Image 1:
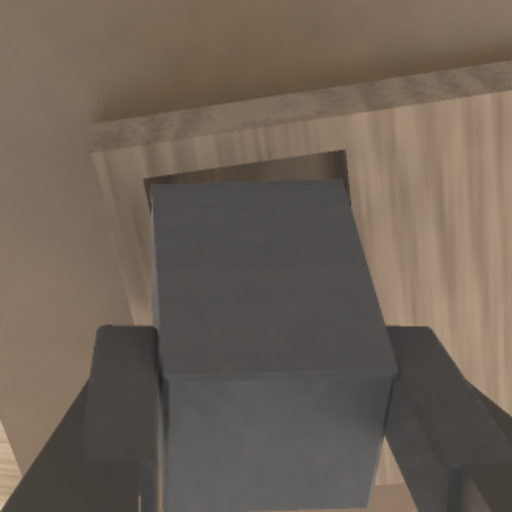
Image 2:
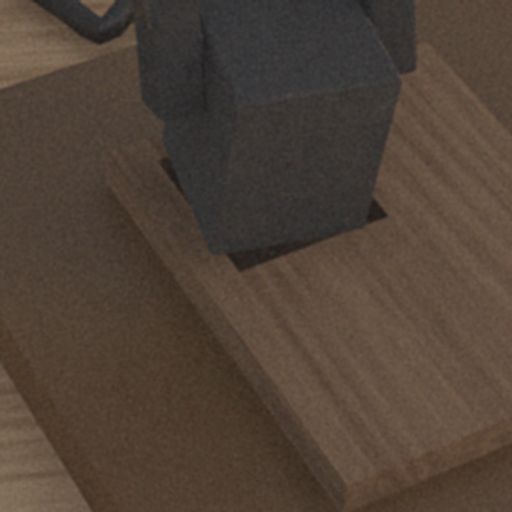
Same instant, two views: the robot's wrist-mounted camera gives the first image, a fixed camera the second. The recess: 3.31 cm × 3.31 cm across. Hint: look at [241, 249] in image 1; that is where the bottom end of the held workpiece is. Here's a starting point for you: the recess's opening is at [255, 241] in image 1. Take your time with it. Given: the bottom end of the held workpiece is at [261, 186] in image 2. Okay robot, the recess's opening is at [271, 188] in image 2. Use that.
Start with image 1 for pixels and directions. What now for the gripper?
Tilt the held workpiece's rear end 2° to the left and 3° nearer to the camera, pivoting on its leading end. Twist it 10° anticlockwise, as seen from its rear end. Shift the held workpiece 2.5 mm to the right. Then guide it straight in.
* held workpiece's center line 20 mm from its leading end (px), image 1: [256, 337]
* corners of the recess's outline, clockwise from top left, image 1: [142, 178], [345, 149], [360, 300], [176, 323]
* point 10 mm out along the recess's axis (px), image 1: [260, 281]
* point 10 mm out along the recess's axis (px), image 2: [275, 151]
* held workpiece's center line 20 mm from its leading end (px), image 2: [275, 113]
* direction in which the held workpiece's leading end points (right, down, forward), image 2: [-0.08, 0.61, 0.79]
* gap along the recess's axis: 1.5 mm
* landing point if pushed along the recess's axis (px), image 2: [260, 191]
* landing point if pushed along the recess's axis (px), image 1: [241, 243]
